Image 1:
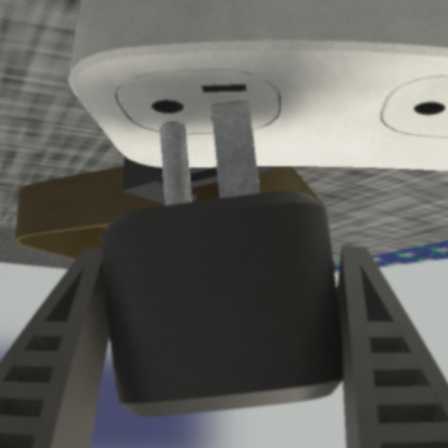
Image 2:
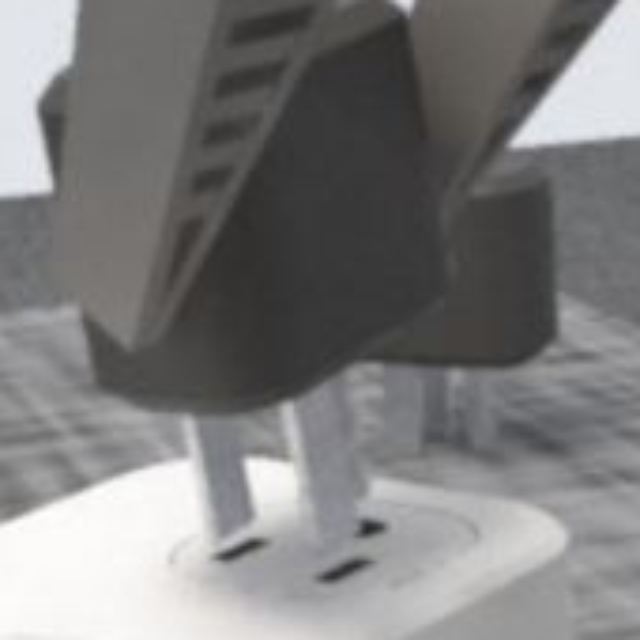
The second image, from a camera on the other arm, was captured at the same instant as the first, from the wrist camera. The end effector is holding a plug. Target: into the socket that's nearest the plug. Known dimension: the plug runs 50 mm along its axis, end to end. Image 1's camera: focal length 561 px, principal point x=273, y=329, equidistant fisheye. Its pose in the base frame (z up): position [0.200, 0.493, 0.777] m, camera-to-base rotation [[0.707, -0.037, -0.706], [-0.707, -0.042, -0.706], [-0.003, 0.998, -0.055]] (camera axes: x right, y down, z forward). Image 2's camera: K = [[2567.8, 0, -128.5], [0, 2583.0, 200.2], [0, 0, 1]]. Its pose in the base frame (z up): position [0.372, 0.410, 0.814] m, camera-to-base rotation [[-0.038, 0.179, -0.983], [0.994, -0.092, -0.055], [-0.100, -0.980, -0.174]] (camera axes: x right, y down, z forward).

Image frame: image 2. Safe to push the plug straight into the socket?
Not yet. Tilt the plug's tail end 7 degrees right and 3 degrees to the far side, pivoting on its tip. Move the plug 1 mm right and 1 mm to the far side. Then guide it straight in.
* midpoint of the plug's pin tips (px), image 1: x=204, y=120
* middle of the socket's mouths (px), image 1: x=199, y=105
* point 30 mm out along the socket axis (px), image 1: x=193, y=267
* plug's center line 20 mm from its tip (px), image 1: x=215, y=228
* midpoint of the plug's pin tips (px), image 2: x=314, y=517
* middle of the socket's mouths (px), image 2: x=323, y=545
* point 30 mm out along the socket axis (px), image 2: x=301, y=249
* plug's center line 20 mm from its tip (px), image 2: x=276, y=326
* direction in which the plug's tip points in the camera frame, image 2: [0.22, 0.95, 0.21]
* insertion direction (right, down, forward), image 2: [0.10, 0.98, 0.17]
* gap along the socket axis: 3 mm
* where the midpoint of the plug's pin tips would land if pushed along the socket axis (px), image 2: x=316, y=548
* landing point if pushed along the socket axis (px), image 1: x=205, y=105

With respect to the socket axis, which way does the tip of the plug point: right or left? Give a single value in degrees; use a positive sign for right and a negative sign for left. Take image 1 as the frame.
-7
